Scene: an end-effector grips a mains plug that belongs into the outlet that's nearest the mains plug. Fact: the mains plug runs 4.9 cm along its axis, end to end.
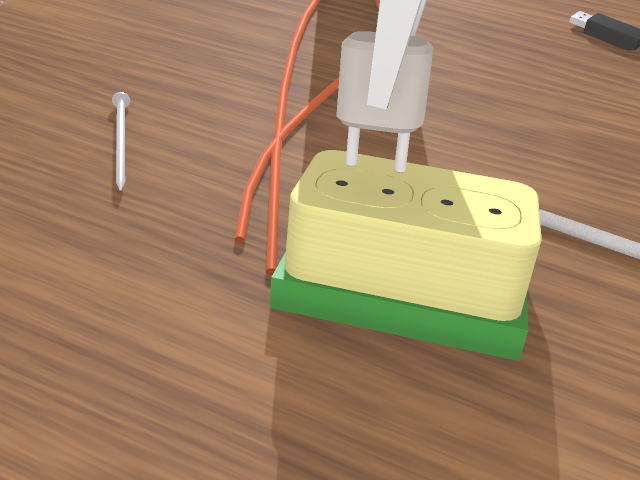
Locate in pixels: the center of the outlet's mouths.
(364, 187)
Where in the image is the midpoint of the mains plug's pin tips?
(375, 168)
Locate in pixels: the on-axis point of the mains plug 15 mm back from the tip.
(379, 130)
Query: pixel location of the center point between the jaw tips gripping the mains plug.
(383, 94)
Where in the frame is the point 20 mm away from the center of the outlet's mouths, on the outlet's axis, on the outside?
(371, 141)
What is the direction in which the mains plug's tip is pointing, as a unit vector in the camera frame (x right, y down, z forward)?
[-0.06, 0.89, 0.45]
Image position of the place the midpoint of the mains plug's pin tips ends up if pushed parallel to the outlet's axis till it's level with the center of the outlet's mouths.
(371, 195)
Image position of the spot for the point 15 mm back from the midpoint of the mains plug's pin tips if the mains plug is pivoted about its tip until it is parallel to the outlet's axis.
(380, 131)
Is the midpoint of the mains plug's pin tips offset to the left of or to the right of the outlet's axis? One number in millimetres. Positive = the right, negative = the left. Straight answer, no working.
3.0
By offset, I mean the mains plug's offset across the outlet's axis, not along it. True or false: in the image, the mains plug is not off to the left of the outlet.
True
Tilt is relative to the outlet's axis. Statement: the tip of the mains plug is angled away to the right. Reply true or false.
true
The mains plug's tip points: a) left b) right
b
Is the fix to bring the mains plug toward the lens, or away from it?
Away from the lens, 6.3 mm.
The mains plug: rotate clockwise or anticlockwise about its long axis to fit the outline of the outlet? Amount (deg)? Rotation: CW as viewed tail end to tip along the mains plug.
0.0°
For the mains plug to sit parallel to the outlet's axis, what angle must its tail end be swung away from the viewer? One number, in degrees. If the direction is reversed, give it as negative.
-2.7
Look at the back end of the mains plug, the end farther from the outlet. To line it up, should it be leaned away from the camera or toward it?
Toward it
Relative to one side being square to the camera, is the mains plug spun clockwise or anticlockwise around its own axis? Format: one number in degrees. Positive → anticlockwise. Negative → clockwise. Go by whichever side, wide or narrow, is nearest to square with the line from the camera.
-6.8
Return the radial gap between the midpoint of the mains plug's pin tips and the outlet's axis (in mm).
7.0
